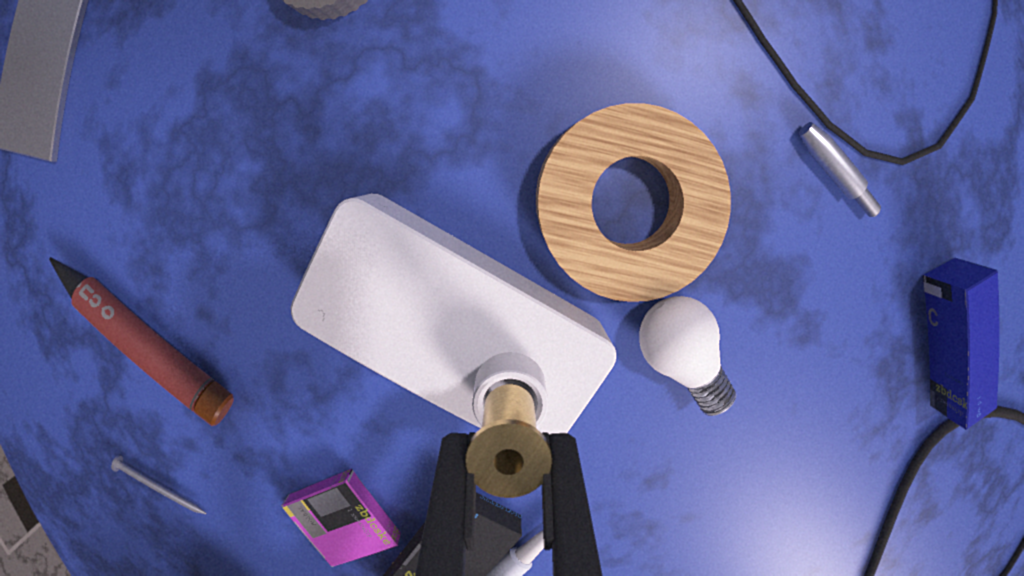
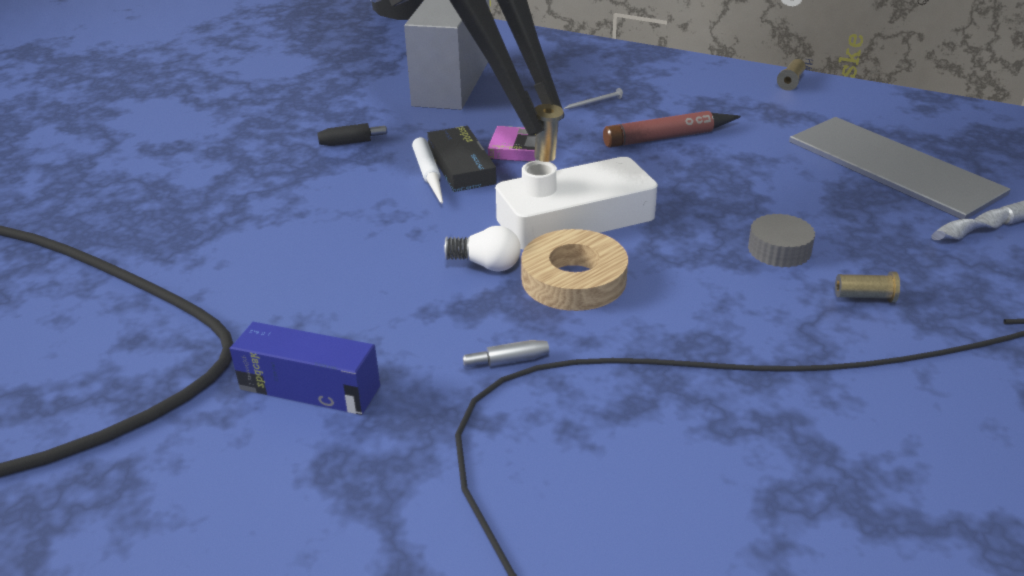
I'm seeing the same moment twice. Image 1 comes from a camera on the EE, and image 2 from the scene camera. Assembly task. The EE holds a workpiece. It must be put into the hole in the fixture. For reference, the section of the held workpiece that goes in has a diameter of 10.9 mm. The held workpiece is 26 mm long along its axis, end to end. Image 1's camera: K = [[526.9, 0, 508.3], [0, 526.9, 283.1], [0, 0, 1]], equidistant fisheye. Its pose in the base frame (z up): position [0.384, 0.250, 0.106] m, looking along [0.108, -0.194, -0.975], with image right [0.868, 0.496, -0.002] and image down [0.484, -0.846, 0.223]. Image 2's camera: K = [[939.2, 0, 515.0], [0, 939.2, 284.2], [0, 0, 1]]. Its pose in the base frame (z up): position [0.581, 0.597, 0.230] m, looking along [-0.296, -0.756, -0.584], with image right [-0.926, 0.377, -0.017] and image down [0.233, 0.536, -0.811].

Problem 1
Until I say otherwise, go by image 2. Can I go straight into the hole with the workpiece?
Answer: No. Swing the workpiece's rear end 4° left and 3° to the far side, pivoting on its tip. Shift the workpiece 2.8 mm left and 1.9 mm to the far side. Then slide it straight in.
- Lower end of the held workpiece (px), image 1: x=509, y=407
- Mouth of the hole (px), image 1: x=510, y=405
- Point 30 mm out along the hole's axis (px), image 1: x=510, y=476
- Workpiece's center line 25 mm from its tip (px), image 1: x=508, y=459
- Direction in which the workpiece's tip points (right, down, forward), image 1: [0.00, -0.14, 0.99]
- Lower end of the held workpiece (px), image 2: x=544, y=156
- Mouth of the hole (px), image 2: x=539, y=168
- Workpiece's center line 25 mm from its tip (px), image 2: x=548, y=112
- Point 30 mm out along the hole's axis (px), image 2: x=539, y=115
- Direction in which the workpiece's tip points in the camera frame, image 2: [-0.05, 0.78, 0.62]
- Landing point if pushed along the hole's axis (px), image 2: x=544, y=170
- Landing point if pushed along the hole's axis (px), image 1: x=509, y=392
